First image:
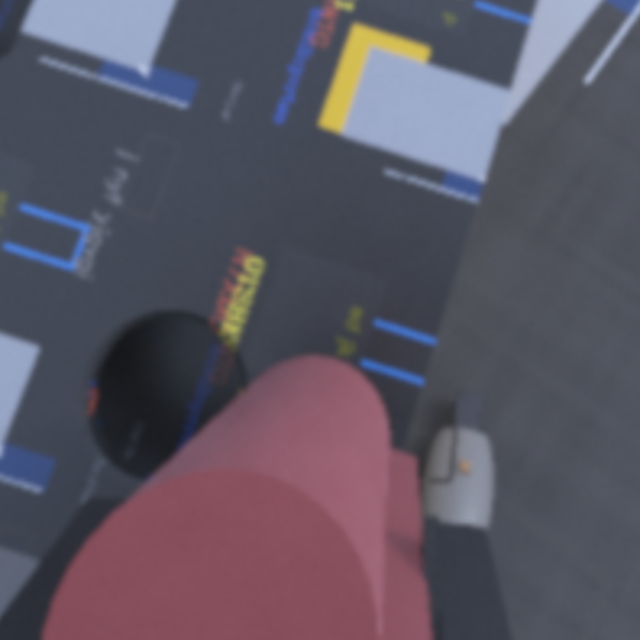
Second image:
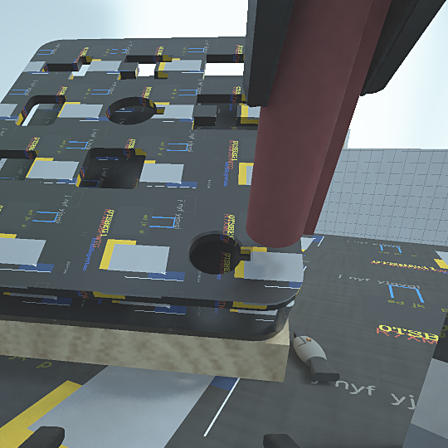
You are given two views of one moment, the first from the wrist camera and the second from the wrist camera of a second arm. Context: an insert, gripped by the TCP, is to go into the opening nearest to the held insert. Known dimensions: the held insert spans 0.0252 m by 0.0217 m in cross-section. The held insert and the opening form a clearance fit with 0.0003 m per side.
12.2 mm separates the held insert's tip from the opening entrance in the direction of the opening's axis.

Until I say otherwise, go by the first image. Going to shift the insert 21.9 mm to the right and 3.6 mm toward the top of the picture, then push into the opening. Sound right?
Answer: Not yet. That move goes the wrong way. Tilt the insert's back end 4 degrees toward the bottom of the picture, pivoting on its tip. Shift the insert 21.9 mm to the left and 3.6 mm toward the top of the picture. Then slide it straight in.
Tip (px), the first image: [308, 443]
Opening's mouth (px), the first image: [163, 398]
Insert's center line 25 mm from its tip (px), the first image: [292, 479]
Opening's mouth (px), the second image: [215, 251]
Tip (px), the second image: [274, 227]
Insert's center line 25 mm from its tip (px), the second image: [286, 170]
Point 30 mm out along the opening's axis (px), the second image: [218, 194]
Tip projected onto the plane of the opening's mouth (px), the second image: [268, 249]
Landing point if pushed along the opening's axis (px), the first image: [315, 423]
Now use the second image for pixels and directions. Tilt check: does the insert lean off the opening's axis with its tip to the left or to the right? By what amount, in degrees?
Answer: 1 degree right
